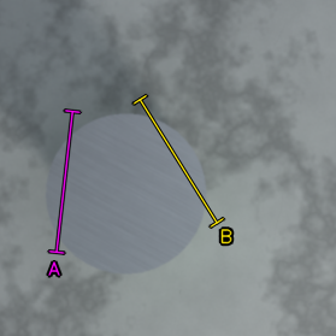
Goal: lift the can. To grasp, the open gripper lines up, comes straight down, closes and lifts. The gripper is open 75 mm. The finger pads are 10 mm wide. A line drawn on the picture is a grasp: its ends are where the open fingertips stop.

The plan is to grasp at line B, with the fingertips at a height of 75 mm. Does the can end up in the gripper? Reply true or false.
false
